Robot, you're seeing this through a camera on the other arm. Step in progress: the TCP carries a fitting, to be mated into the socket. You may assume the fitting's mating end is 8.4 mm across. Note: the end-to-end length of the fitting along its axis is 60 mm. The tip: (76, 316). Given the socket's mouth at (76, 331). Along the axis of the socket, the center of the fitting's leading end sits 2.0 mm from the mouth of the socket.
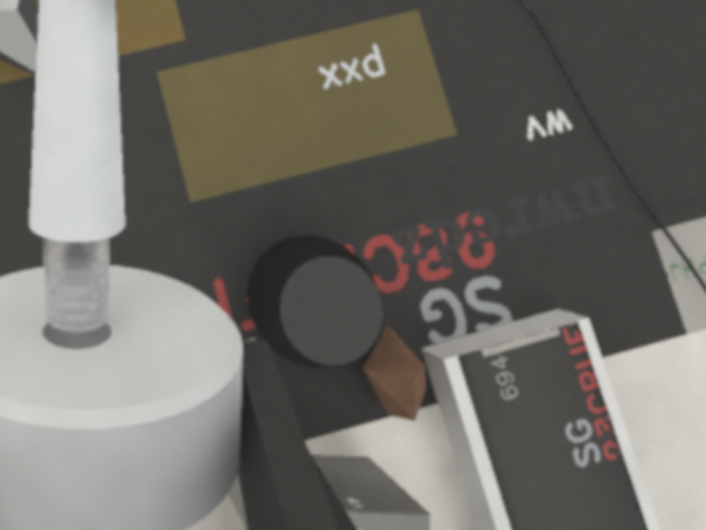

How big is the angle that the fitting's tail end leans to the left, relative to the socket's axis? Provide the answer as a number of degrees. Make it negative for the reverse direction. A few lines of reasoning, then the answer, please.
Tip at (76, 316)
30 mm back along its center line: (77, 89)
If it were straight, that would be at (77, 89)
The difference has a component of 0.0 px to the left
At about 7.96 px/mm, that's 0.0 / 7.96 = 0.0 mm
Its tail end leans asin(0.0 / 30) = 0° that way
=> 0
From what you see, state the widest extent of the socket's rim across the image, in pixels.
69
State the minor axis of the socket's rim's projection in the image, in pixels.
34
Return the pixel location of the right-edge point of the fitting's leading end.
(107, 316)
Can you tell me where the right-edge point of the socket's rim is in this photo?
(111, 331)
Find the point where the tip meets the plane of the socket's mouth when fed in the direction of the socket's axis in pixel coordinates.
(76, 331)
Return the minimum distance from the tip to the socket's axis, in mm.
0.0
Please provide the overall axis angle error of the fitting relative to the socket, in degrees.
0
